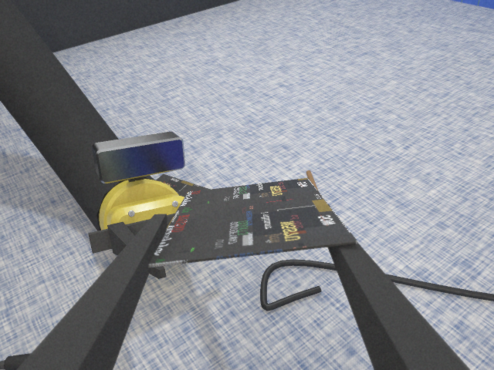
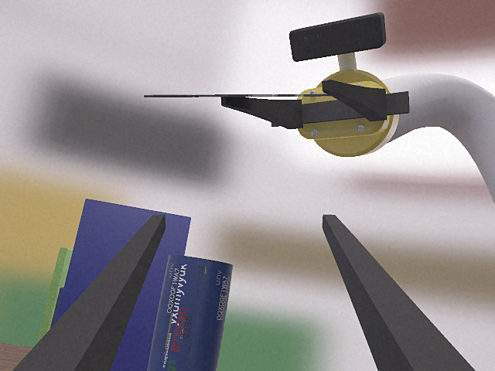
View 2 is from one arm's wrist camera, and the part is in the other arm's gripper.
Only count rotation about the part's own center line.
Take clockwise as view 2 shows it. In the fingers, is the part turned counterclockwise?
No

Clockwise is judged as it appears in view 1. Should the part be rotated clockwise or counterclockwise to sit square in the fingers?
Clockwise

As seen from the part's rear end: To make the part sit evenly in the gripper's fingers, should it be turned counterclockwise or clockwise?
Clockwise

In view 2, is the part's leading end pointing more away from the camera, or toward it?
Toward
